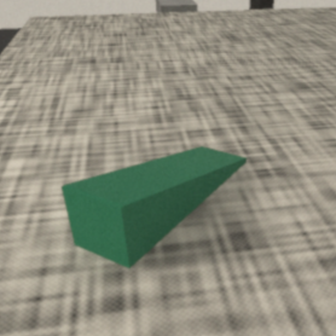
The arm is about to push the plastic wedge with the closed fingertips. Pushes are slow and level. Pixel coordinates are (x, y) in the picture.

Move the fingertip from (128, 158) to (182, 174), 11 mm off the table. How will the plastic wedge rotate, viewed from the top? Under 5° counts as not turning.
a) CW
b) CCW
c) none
a
